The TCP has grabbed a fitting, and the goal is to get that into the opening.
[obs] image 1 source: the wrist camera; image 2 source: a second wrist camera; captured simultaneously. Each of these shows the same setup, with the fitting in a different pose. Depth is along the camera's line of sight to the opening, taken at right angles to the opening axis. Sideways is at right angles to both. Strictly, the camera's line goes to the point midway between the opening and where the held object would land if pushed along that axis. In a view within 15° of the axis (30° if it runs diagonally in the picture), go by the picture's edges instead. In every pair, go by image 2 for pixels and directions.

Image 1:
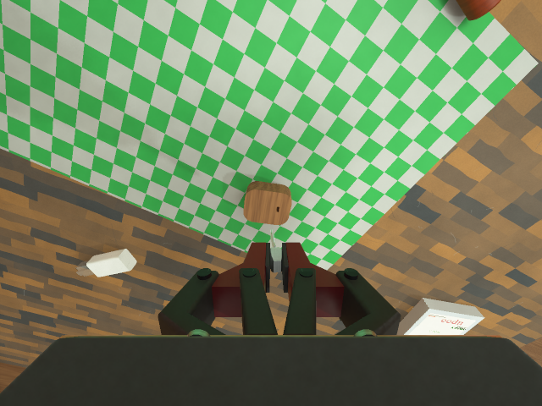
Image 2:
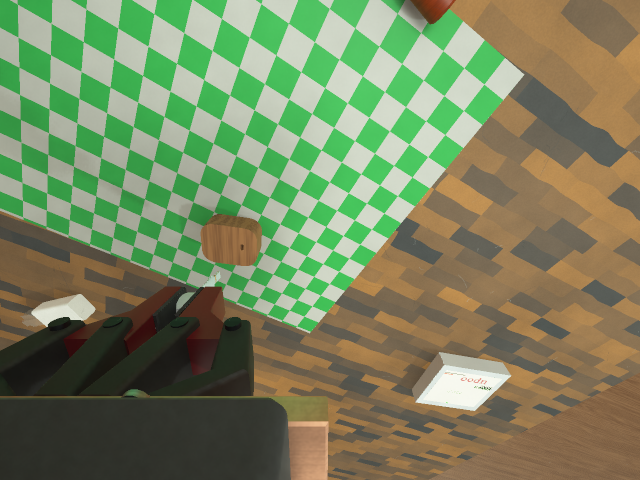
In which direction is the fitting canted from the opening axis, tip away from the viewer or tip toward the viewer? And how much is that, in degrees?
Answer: 18° away
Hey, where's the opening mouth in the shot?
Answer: (242, 247)

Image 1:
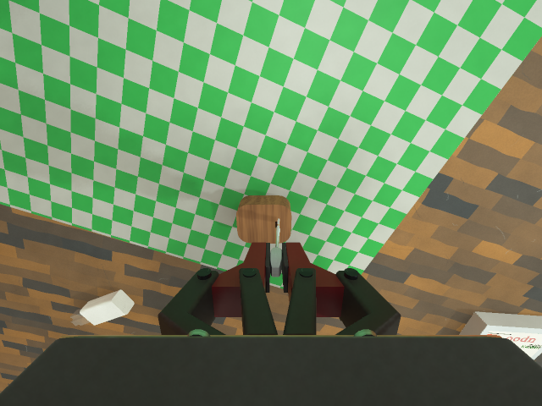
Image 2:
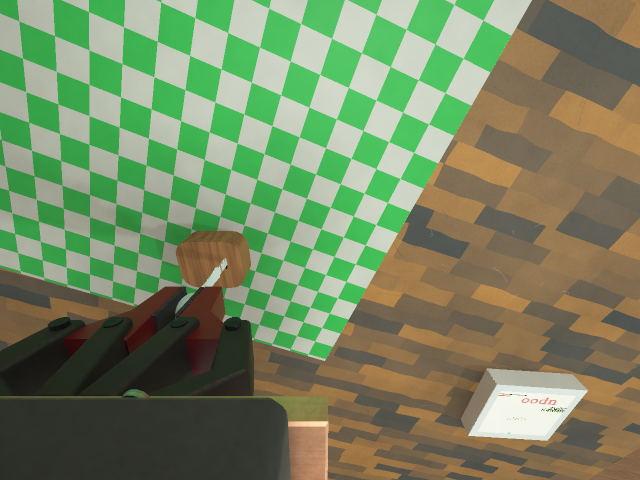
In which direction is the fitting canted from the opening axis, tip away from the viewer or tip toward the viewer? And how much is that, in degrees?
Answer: 2° toward
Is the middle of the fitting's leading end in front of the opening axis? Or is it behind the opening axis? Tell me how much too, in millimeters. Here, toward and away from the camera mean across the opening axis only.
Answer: 3.3 mm in front
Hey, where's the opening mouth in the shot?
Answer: (225, 265)

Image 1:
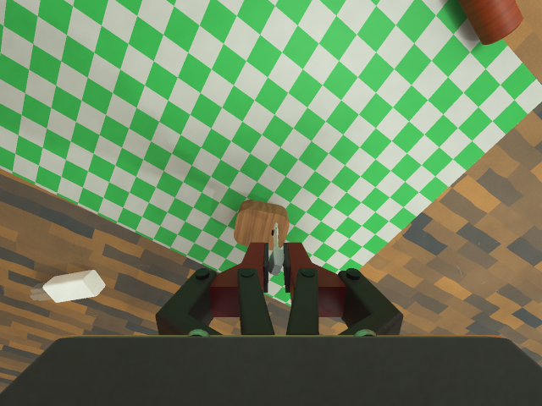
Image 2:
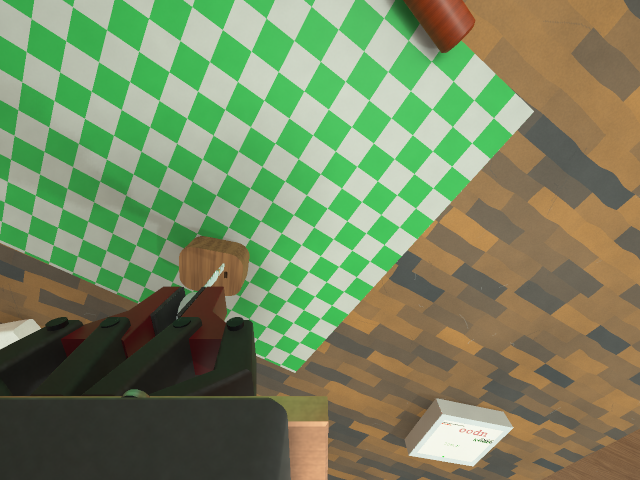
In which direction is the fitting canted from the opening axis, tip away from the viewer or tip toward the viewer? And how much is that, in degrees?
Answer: 3° away
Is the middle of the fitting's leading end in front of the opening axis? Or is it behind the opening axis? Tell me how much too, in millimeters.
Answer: 7.3 mm in front
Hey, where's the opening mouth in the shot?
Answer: (225, 275)

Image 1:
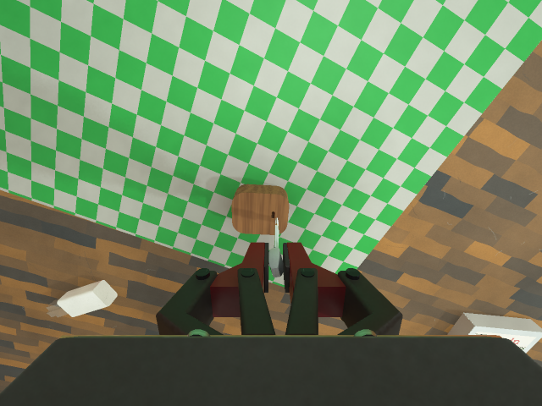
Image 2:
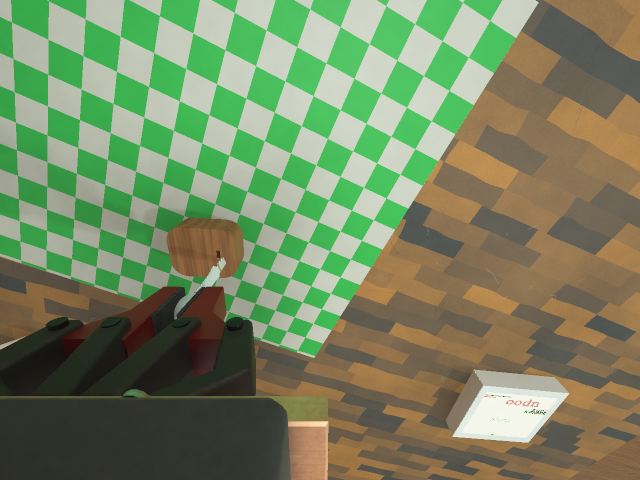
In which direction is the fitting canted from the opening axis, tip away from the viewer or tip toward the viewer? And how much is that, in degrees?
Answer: 3° toward
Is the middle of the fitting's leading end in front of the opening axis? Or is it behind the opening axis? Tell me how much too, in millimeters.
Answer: 1.2 mm behind
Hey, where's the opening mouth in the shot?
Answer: (218, 254)

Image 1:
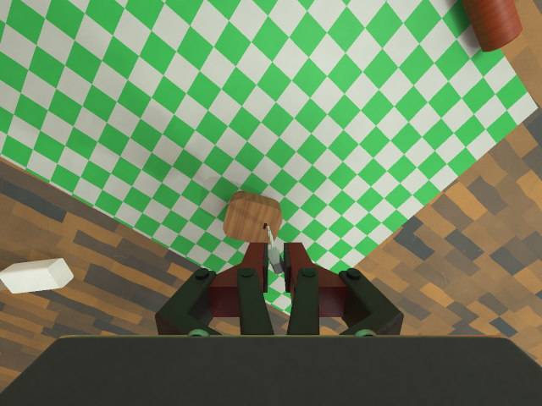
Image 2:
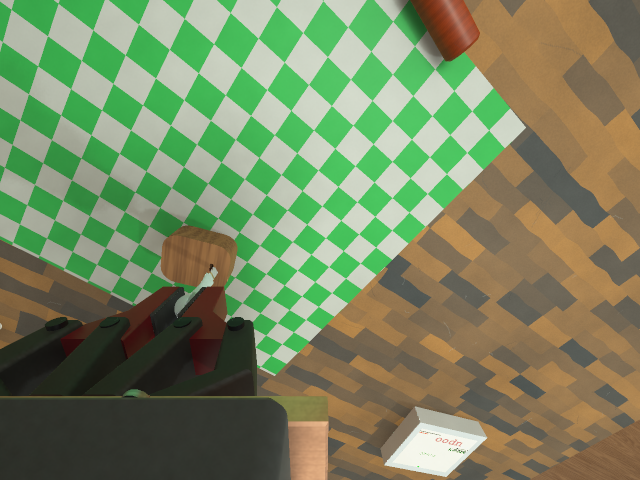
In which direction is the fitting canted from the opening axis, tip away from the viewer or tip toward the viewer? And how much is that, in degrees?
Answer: 8° away
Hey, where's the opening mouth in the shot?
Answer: (211, 267)

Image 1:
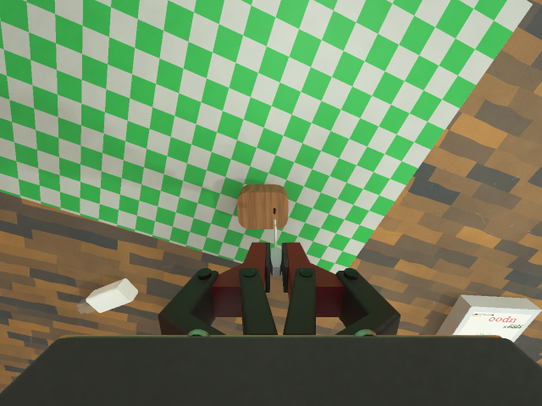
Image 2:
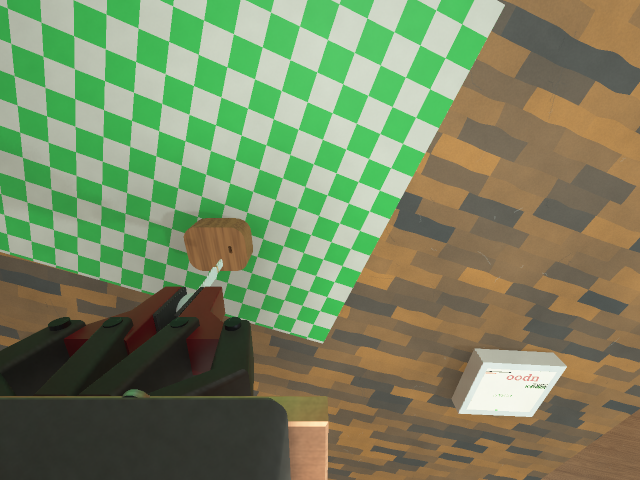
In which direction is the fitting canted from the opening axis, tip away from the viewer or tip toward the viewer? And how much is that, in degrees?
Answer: 0°
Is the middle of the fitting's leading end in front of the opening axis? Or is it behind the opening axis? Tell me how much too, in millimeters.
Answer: 0.0 mm
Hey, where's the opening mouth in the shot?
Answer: (230, 249)
